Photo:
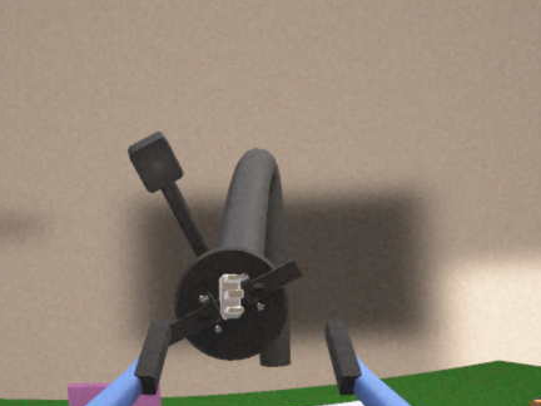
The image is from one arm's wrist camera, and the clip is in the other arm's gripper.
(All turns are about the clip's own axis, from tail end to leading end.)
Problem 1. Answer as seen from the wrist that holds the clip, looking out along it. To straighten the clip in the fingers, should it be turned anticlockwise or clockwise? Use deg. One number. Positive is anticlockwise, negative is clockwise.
-26
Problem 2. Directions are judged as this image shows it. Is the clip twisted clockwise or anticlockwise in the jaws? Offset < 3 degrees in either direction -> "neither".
Clockwise
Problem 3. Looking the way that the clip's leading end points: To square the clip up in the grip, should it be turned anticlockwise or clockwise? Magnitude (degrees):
Clockwise, 26 degrees
